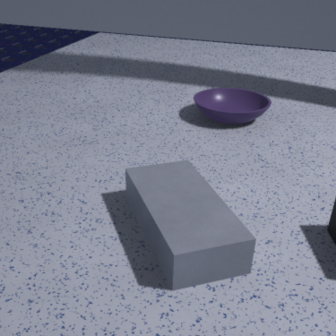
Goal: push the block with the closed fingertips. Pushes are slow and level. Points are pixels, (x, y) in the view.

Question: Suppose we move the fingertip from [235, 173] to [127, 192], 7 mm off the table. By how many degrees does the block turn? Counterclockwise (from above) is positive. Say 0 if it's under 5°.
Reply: 42
